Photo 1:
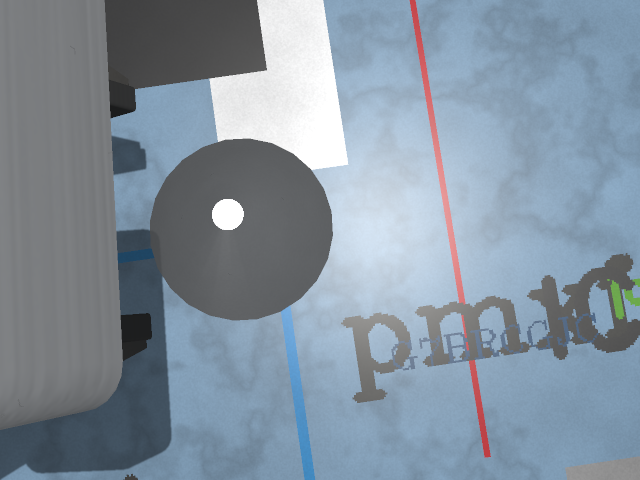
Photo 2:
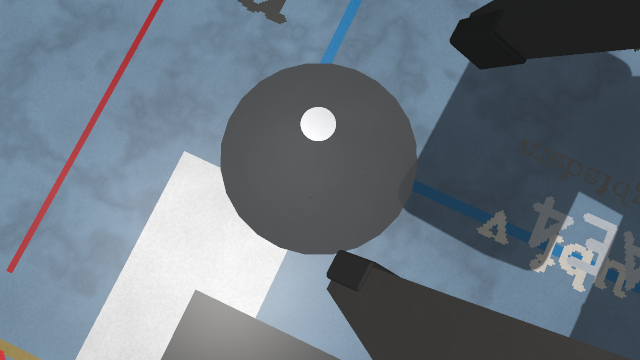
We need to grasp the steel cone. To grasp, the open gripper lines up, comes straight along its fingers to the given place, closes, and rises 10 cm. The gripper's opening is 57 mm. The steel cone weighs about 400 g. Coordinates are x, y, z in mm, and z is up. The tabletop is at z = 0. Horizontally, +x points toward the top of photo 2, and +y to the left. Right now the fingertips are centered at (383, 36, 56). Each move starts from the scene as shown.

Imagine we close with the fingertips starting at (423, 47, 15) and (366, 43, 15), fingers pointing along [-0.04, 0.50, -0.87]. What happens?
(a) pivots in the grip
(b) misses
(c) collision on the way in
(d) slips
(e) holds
d

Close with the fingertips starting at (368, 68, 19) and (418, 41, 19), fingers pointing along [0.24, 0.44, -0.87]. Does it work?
No.

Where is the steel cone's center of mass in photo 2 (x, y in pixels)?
(318, 148)

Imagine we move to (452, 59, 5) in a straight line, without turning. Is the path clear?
No.
